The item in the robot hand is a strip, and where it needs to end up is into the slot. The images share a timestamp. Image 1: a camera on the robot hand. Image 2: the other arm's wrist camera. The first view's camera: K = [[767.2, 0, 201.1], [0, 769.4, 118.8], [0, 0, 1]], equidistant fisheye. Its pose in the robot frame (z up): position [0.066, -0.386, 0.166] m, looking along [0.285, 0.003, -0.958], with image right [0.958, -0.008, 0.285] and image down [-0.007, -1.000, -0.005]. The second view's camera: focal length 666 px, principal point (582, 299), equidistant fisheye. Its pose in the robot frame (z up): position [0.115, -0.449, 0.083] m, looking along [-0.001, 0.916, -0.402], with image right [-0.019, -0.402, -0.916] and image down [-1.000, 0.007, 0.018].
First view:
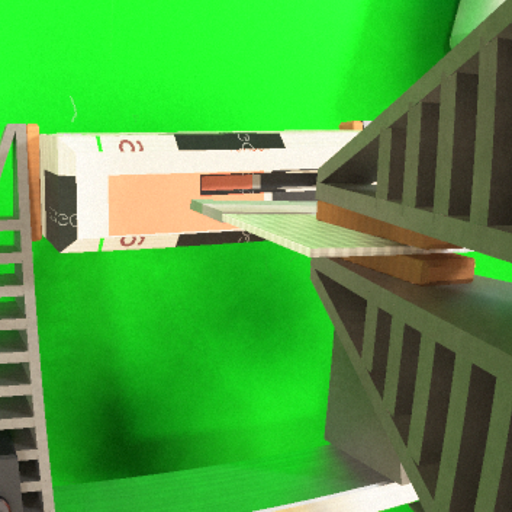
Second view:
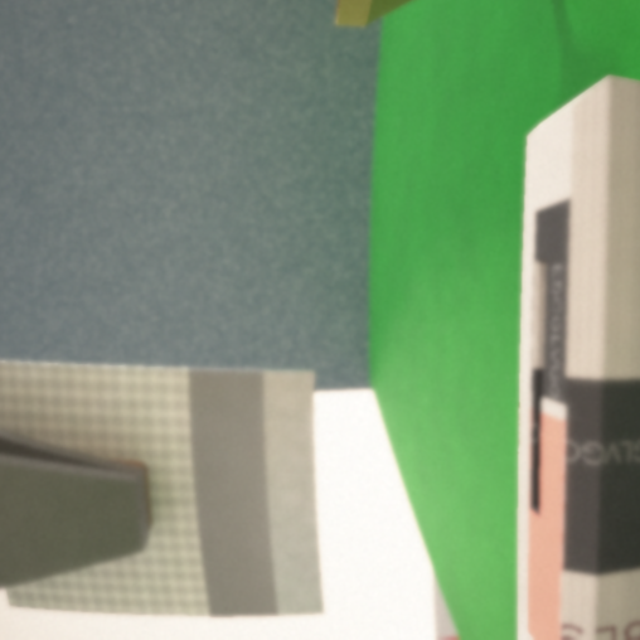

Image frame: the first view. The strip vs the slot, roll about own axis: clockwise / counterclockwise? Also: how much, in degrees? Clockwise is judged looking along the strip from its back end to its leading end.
4° clockwise
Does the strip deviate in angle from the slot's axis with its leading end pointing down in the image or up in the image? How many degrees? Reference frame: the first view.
2° up
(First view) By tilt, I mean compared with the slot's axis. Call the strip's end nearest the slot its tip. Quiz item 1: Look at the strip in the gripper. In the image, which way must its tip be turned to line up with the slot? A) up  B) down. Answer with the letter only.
B
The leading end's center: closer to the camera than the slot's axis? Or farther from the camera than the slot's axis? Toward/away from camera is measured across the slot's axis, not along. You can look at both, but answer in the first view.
Closer
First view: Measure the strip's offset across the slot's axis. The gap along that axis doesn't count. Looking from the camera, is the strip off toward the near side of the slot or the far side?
Near side
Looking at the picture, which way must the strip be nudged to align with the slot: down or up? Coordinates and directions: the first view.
Up
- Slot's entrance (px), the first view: (275, 182)
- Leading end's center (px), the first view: (275, 205)
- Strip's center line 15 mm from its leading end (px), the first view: (339, 225)
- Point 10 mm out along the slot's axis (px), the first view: (307, 187)
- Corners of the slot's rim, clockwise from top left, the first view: (202, 176), (342, 171), (342, 186), (202, 193)
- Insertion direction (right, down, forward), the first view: [-0.33, 0.01, 0.94]
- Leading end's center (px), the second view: (316, 498)
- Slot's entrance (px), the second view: (537, 388)
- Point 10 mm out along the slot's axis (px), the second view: (423, 389)
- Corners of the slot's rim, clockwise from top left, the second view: (535, 262), (544, 261), (539, 513), (530, 506)
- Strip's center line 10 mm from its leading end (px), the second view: (195, 499)
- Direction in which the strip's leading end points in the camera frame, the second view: [0.90, 0.03, 0.43]
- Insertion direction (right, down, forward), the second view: [0.92, 0.03, 0.40]
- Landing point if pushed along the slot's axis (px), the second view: (539, 489)
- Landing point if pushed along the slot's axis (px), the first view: (217, 192)
